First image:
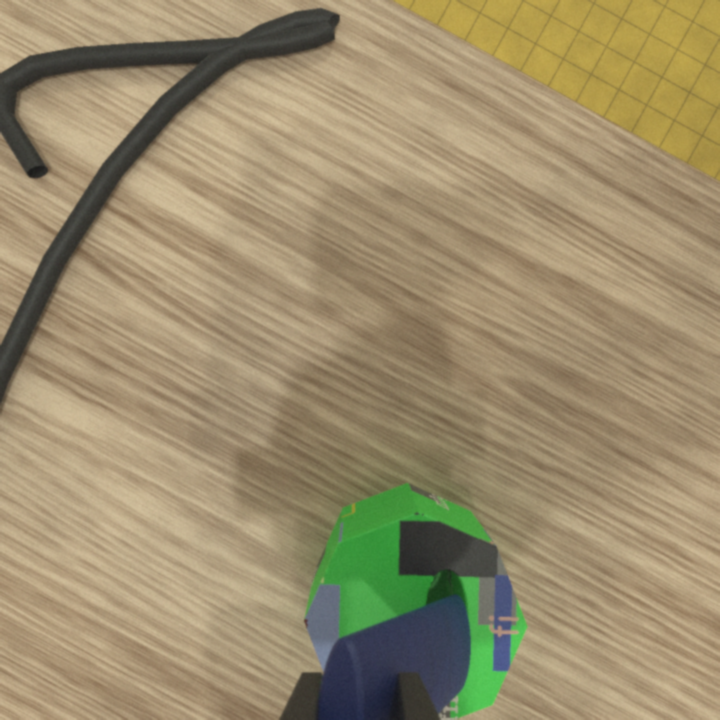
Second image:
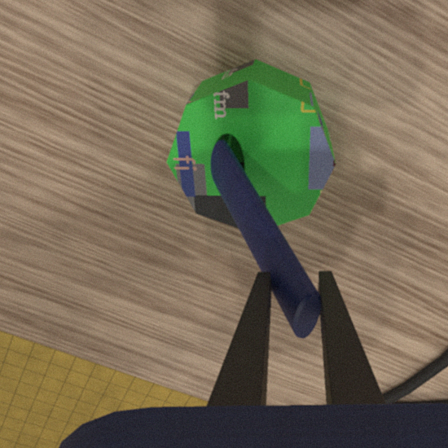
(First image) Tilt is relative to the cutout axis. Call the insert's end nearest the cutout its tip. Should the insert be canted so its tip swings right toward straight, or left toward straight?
Left

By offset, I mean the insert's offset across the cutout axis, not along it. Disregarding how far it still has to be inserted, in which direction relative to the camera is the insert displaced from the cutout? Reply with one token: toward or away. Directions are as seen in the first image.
away

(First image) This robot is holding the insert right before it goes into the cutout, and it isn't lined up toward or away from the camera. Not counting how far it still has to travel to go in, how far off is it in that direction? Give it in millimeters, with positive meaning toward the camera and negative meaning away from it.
-4.0 mm

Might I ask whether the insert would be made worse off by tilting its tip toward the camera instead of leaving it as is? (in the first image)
No

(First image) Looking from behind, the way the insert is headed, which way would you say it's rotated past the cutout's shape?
Counterclockwise.
